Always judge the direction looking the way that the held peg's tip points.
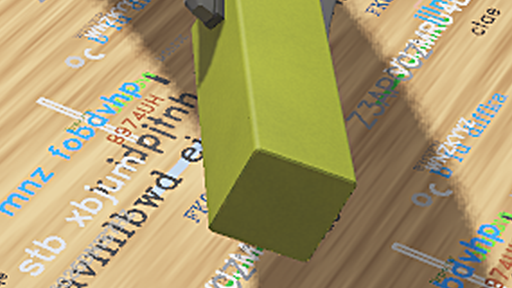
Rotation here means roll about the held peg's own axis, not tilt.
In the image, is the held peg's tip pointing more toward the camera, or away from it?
toward
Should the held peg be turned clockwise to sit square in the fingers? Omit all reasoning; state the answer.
no
